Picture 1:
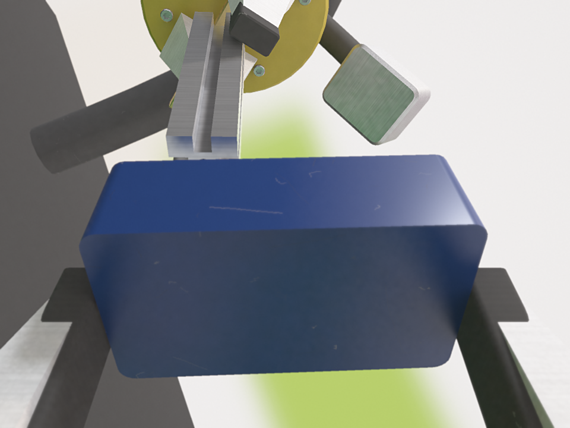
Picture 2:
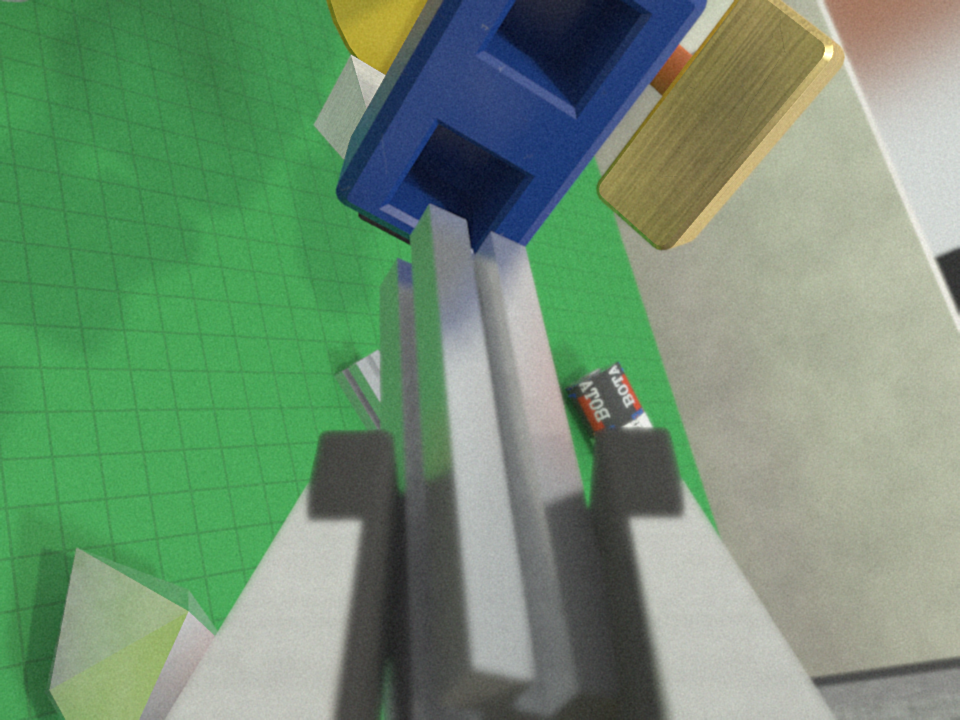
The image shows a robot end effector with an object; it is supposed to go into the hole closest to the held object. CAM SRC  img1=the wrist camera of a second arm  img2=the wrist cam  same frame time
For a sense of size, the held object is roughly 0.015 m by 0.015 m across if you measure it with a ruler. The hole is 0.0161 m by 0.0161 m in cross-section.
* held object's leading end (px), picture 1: (204, 164)
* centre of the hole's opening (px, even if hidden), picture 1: (196, 226)
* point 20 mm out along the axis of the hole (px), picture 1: (204, 169)
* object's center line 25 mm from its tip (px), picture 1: (211, 104)
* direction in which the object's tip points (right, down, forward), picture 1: [0.04, 0.68, -0.73]
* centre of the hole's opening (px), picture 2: (456, 192)
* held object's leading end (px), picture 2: (451, 267)
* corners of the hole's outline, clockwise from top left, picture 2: (438, 126), (526, 178), (472, 253), (387, 207)
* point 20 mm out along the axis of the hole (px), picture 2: (453, 258)
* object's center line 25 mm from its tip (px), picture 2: (466, 388)
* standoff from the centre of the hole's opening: 21.9 mm
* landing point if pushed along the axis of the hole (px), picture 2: (455, 194)
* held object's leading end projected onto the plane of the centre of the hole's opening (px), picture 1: (194, 226)

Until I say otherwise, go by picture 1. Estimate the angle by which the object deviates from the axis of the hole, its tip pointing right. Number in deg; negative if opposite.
0.9

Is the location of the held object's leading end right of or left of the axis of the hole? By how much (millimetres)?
left, 0.4 mm

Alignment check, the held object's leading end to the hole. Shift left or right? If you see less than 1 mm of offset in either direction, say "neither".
neither

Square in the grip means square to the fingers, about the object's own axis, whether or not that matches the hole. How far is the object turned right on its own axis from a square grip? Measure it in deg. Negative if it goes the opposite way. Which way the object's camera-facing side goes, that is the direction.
-31.3

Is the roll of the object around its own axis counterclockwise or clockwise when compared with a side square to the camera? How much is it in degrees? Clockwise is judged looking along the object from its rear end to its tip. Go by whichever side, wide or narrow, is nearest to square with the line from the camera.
clockwise, 9.8 degrees

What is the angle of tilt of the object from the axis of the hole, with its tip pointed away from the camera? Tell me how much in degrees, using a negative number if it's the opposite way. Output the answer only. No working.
5.9

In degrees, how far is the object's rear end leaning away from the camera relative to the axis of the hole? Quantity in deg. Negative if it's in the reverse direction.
-5.9

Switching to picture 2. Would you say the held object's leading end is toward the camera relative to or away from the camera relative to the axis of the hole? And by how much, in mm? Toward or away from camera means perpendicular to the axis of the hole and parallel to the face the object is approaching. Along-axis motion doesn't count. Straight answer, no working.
away, 0.3 mm

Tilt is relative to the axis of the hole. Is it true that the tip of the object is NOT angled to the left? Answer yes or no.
no

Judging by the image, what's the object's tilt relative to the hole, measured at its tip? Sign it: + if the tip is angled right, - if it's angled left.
-5.4°
